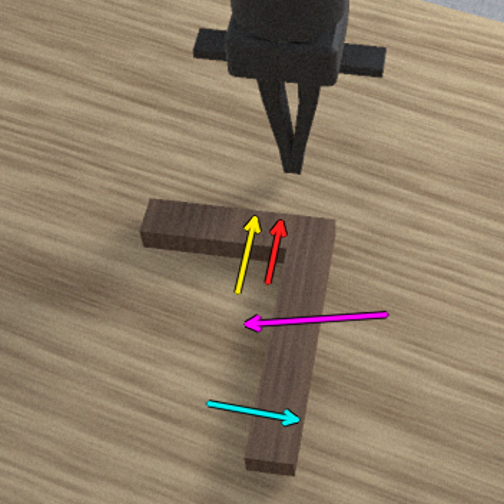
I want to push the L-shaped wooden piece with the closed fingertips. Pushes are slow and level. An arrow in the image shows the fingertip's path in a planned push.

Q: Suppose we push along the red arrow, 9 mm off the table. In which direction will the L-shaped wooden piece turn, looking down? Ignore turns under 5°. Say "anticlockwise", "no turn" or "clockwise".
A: no turn
